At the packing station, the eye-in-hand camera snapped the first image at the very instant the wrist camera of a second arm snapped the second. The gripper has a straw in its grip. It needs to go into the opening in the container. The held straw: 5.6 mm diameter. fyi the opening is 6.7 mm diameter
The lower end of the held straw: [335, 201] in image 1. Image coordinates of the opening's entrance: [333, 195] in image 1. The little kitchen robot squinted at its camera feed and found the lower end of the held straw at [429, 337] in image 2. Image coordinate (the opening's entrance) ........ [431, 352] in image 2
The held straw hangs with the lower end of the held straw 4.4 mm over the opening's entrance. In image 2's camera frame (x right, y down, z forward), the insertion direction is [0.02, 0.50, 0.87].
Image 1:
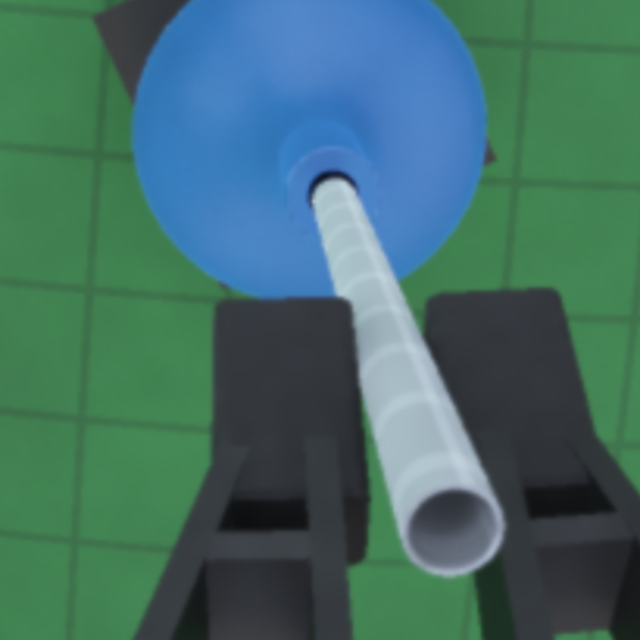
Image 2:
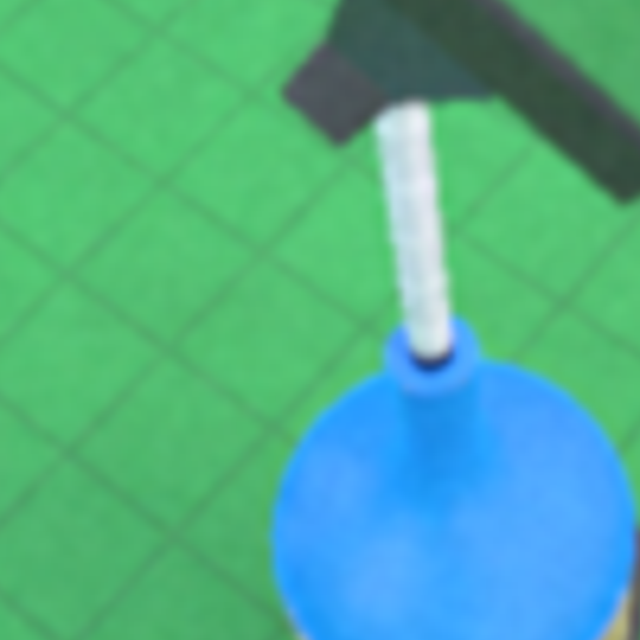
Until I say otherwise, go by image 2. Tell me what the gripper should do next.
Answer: It's lined up and straight, so guide it straight in.

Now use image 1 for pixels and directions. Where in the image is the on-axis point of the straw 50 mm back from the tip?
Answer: [367, 291]

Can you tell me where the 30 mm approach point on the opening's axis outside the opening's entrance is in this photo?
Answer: [349, 240]

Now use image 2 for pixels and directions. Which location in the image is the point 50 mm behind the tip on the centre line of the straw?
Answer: [404, 136]

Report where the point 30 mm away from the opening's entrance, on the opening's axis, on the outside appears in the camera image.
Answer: [417, 244]

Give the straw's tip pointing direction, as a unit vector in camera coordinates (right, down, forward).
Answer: [0.02, 0.50, 0.87]

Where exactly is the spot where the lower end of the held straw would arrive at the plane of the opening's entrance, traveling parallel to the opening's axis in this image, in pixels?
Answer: [431, 352]

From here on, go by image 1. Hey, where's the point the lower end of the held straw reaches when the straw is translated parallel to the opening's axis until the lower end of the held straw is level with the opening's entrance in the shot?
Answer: [333, 195]
